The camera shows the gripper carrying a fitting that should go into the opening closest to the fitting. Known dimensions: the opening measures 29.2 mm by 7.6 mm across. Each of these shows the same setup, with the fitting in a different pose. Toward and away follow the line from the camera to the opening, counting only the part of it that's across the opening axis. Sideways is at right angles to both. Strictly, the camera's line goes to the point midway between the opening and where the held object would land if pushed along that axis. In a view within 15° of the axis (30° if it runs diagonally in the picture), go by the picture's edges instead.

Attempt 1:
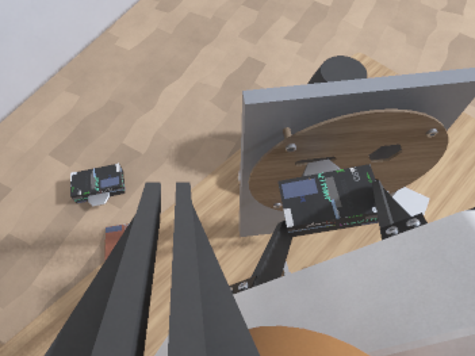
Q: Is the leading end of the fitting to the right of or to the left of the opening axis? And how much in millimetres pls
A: Right, 1.4 mm
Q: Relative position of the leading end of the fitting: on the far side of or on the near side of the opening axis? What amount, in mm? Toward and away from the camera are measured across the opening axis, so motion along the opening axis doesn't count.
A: Near side, 4.9 mm
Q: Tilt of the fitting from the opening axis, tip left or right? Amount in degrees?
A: Right, 0.6°
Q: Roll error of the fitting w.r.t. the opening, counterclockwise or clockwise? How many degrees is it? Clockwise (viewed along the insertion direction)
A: Counterclockwise, 10.7°
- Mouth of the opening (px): [315, 161]

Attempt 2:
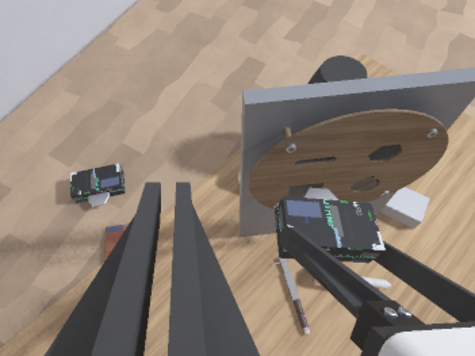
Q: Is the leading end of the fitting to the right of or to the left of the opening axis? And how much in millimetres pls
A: Left, 3.2 mm
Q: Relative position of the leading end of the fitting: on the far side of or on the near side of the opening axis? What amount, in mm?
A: Far side, 0.4 mm
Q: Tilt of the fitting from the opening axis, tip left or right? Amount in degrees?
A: Right, 3.8°
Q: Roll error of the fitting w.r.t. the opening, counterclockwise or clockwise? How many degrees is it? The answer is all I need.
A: Clockwise, 11.0°
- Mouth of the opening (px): [315, 161]

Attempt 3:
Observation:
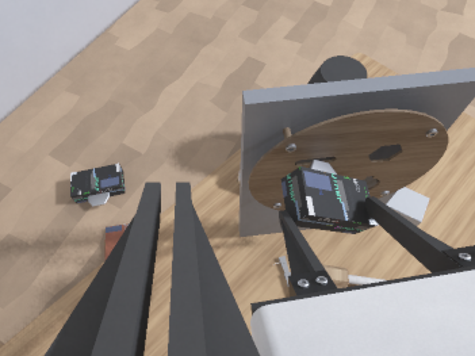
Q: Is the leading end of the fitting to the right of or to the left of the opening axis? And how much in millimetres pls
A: Right, 3.1 mm
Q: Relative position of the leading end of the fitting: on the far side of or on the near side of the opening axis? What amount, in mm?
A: Near side, 0.1 mm
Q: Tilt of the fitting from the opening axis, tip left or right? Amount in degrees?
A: Right, 3.9°
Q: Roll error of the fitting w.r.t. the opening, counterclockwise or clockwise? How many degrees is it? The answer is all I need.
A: Clockwise, 30.6°
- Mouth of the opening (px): [315, 161]
